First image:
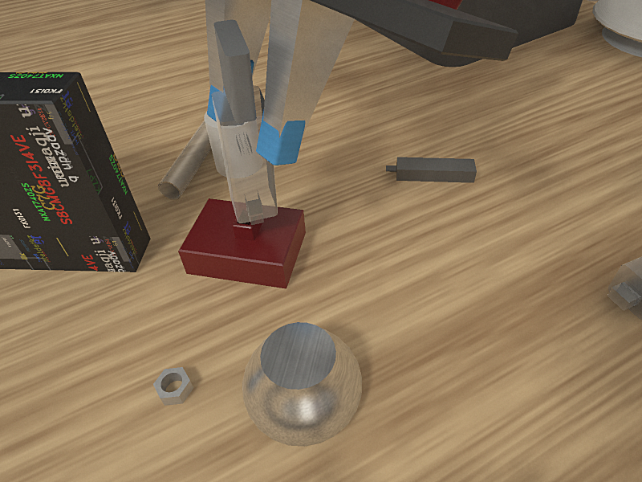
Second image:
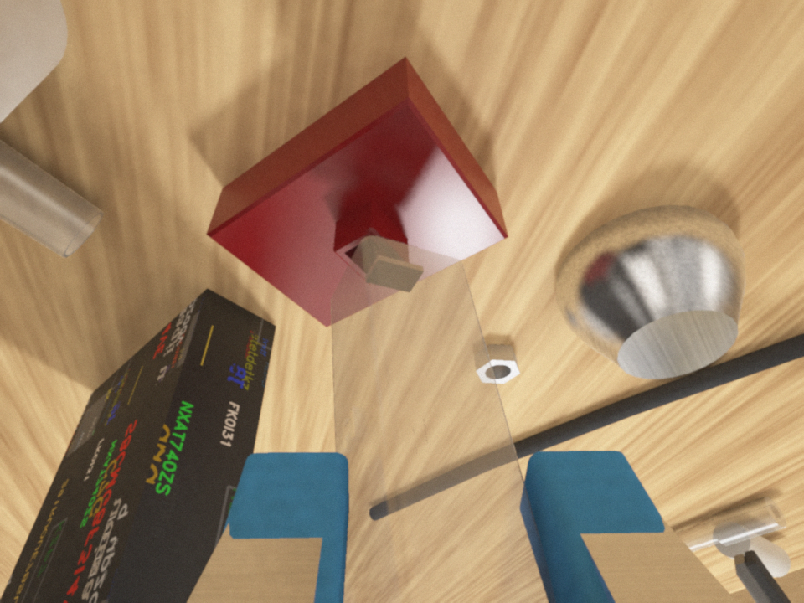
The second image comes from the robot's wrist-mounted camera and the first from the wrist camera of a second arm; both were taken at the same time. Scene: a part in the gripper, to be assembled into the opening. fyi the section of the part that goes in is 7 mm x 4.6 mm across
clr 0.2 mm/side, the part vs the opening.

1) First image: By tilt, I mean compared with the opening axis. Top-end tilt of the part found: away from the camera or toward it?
The top end is tilted 5° toward the camera.
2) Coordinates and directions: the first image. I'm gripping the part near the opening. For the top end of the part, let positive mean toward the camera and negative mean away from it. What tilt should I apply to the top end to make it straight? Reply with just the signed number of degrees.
-5
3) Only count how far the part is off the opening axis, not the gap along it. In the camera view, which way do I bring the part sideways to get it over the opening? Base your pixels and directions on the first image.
To the left
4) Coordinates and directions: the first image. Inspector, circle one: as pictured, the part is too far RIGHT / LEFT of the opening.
Right
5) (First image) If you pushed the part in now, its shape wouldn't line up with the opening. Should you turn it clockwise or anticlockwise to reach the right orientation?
Turn it clockwise.
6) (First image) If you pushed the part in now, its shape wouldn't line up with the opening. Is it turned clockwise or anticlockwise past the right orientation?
It's turned anticlockwise past it.
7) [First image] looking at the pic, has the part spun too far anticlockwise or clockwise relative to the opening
anticlockwise
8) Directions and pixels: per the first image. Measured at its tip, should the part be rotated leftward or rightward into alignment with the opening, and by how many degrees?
Rightward, 2°
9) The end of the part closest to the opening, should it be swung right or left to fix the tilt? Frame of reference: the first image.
It should be swung right.
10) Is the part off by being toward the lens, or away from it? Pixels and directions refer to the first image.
Toward the lens, 2 mm.
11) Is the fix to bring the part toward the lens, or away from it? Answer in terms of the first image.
Away from the lens, 2 mm.
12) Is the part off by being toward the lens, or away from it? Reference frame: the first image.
Toward the lens, 2 mm.
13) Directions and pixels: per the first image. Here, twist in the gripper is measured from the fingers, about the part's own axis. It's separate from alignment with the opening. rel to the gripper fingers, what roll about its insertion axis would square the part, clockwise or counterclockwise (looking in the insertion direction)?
counterclockwise
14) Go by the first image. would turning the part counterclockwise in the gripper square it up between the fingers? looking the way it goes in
yes
